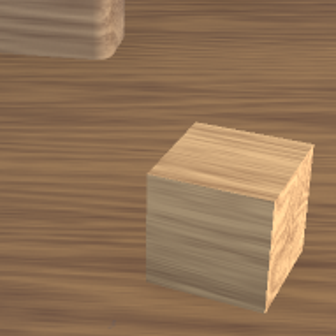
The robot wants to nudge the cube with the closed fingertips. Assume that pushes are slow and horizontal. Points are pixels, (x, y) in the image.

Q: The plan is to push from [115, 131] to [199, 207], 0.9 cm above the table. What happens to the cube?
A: It slides, and turns clockwise by about 10° (seen from above).
